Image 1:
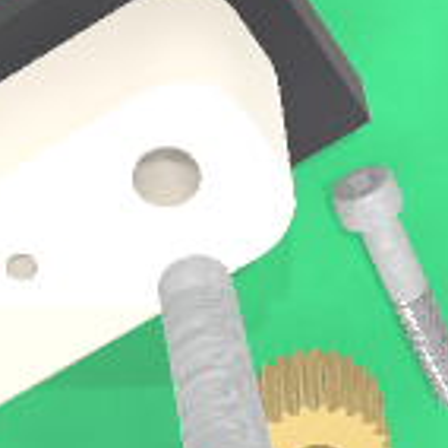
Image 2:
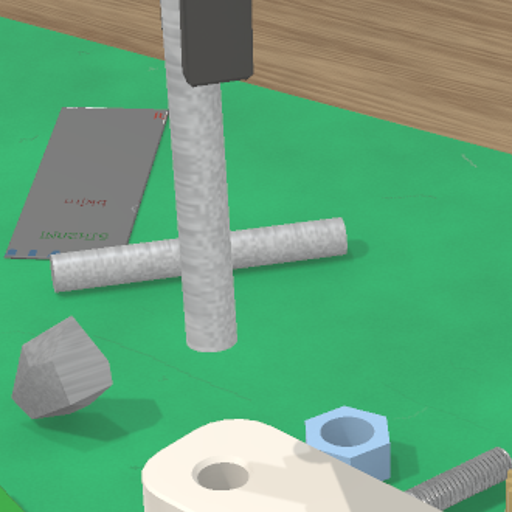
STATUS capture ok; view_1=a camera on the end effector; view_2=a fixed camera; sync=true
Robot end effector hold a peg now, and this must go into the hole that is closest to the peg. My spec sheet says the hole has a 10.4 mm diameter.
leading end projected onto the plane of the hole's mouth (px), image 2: (218, 462)

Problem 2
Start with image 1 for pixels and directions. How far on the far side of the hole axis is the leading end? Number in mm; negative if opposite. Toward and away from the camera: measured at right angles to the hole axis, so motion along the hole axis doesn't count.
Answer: 0
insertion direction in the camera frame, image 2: [0.03, 0.84, 0.55]
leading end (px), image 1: (194, 285)
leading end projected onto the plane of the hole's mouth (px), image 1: (191, 180)
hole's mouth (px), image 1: (166, 181)

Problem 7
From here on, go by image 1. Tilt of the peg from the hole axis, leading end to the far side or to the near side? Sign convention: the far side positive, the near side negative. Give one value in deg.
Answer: 0

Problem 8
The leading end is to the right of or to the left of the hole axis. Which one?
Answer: right

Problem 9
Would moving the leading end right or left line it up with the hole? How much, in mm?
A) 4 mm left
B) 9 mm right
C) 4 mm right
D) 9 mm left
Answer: A
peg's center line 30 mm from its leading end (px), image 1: (222, 424)
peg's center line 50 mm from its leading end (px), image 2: (194, 102)
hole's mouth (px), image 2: (222, 472)
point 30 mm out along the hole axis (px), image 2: (216, 345)

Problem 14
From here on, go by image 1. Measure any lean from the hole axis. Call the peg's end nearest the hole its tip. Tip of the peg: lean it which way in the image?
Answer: Right

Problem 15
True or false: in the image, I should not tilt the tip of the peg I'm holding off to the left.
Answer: True
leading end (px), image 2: (211, 340)
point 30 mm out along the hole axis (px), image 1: (166, 291)
